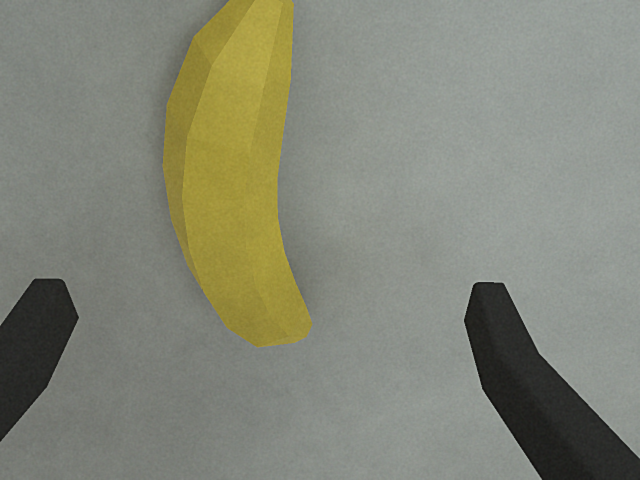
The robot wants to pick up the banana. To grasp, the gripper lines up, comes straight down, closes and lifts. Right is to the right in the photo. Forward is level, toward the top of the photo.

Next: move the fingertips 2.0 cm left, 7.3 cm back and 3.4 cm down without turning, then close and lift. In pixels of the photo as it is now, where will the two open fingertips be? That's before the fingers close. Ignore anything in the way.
(108, 374) and (358, 376)

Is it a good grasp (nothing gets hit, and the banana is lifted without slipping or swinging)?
No.
